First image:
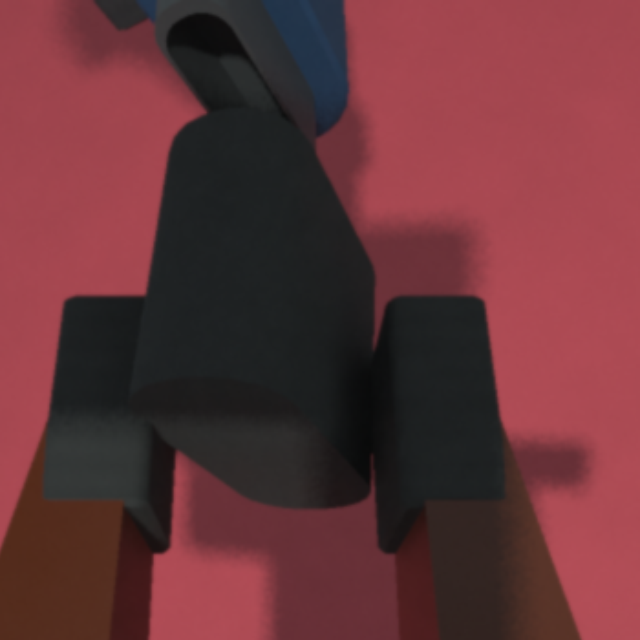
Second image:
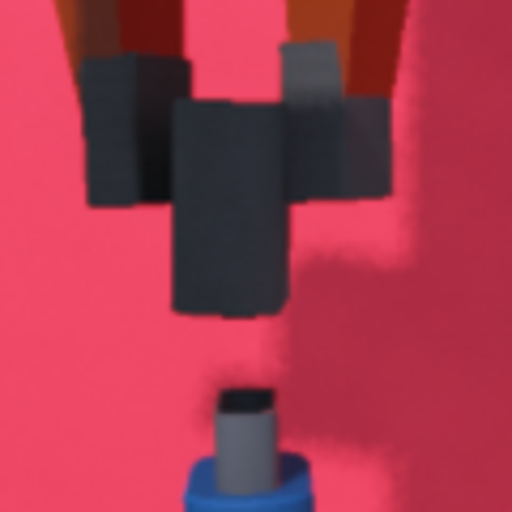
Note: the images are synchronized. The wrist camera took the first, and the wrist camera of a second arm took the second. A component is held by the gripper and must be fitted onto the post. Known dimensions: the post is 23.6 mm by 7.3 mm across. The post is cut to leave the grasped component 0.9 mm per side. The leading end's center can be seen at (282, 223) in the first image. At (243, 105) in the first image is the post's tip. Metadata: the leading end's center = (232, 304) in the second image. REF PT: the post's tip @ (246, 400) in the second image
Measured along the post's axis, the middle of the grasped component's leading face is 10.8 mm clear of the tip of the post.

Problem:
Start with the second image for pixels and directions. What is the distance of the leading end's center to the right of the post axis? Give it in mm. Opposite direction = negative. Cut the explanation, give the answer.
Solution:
-1.2

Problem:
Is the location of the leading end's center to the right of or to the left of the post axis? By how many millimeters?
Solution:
1.2 mm left

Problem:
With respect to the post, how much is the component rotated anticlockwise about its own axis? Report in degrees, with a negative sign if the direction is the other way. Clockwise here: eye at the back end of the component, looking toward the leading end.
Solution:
-3

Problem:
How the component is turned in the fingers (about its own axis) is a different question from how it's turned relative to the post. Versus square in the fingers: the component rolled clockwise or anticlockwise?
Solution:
Anticlockwise

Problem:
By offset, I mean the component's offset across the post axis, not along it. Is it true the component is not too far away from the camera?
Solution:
No

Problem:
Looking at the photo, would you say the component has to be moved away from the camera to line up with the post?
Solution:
No

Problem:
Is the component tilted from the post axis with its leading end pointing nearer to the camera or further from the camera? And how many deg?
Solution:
1° further
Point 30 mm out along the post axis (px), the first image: (237, 379)
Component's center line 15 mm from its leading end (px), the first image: (271, 360)
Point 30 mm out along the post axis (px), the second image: (236, 142)
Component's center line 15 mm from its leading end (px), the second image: (235, 179)
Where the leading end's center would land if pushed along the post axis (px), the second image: (235, 393)
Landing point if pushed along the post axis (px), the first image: (281, 139)

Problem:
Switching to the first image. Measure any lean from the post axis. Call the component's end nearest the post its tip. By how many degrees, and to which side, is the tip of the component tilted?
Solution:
4° to the right

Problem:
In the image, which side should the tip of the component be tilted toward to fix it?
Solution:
Left
